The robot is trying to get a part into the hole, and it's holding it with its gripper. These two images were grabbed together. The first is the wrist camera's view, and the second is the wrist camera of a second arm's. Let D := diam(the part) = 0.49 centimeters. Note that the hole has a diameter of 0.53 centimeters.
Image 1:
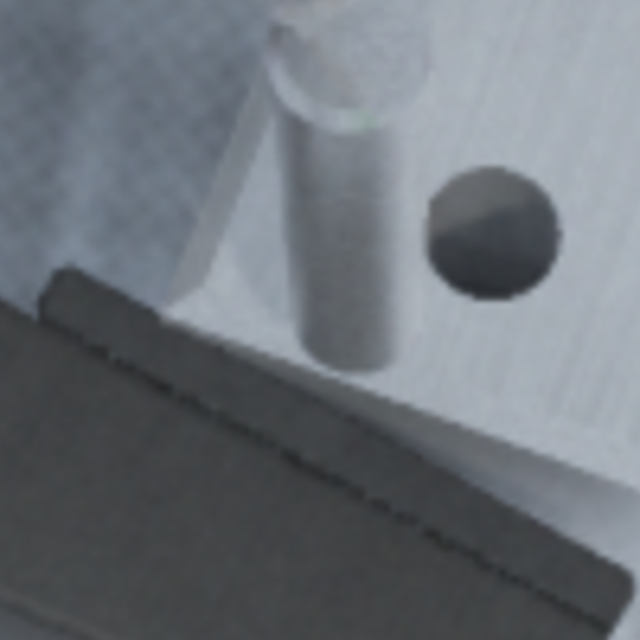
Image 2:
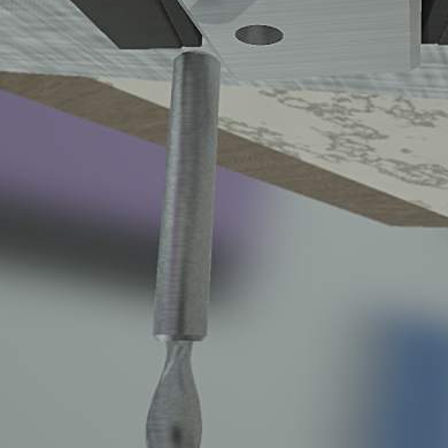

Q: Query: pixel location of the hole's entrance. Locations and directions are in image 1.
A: (491, 233)

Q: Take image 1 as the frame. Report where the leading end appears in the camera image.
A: (356, 313)

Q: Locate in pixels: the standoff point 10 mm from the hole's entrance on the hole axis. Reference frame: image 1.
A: (508, 151)

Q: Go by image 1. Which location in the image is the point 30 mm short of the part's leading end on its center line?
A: (348, 24)

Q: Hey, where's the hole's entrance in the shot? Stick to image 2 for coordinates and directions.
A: (259, 35)

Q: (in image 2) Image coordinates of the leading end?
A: (197, 58)

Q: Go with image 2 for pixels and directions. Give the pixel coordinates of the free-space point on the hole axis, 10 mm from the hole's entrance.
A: (257, 122)

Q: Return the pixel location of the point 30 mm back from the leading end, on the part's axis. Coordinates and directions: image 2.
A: (178, 362)

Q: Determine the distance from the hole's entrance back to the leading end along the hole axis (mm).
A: 3.8 mm

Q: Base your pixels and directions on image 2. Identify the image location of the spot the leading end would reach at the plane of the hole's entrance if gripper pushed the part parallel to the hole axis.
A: (199, 25)

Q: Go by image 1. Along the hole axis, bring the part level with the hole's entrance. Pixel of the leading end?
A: (354, 341)

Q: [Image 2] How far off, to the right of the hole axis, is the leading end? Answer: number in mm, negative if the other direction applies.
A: -6.5

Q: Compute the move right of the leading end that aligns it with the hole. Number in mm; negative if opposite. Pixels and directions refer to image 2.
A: 6.5

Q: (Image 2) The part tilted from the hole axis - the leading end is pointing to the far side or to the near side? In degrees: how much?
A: far side, 2 deg

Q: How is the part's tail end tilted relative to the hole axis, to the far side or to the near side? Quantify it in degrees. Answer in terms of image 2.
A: near side, 2 deg

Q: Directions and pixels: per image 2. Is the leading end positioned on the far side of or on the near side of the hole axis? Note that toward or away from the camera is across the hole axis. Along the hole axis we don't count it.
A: near side

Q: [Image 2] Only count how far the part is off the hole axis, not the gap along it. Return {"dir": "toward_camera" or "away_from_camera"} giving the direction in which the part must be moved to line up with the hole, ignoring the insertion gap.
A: {"dir": "away_from_camera"}
